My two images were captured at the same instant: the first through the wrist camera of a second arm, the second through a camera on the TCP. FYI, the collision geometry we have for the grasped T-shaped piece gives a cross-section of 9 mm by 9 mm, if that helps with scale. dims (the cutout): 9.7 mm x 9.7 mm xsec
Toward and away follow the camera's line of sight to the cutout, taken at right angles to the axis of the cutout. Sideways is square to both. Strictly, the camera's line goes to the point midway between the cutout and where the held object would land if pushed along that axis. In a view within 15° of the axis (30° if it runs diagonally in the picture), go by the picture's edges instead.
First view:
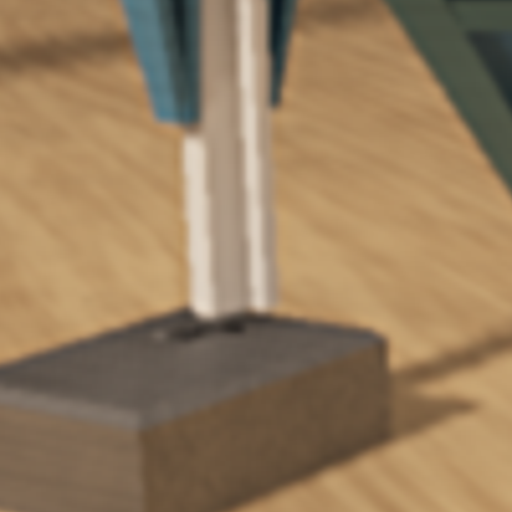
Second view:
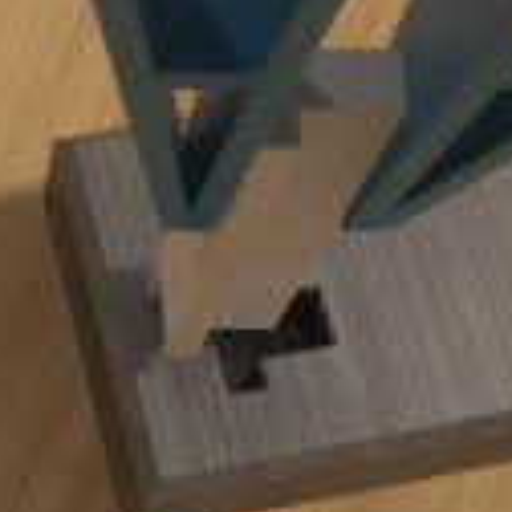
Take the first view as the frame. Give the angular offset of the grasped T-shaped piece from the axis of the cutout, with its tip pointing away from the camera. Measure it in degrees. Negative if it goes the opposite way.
0
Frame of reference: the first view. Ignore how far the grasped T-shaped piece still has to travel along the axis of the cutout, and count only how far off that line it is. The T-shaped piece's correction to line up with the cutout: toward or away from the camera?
Toward
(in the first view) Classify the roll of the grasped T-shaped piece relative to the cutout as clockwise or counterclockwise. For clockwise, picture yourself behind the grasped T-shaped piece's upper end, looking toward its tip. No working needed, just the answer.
clockwise
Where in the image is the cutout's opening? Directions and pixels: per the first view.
(198, 331)
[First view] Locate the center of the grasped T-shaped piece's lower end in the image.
(230, 307)
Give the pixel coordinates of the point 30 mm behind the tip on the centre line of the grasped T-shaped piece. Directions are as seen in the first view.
(218, 80)
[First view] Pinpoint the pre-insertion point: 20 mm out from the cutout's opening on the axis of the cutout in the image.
(189, 180)
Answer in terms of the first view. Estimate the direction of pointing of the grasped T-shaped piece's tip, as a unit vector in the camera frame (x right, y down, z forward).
[0.01, 0.97, 0.25]
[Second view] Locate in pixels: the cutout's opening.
(269, 326)
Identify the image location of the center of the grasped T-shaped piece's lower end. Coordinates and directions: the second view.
(217, 305)
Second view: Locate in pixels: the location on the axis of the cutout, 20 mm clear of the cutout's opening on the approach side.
(318, 244)
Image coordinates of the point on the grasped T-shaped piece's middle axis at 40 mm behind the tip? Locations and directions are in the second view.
(316, 105)
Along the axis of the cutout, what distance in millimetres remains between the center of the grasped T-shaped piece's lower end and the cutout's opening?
2.4 mm
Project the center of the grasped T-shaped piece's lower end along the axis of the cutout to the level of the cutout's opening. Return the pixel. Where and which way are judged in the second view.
(213, 313)
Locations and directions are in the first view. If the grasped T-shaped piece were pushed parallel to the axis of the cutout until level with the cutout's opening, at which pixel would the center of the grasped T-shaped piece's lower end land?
(231, 325)
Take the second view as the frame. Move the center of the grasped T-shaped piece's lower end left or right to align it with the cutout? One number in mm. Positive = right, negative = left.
+4.6
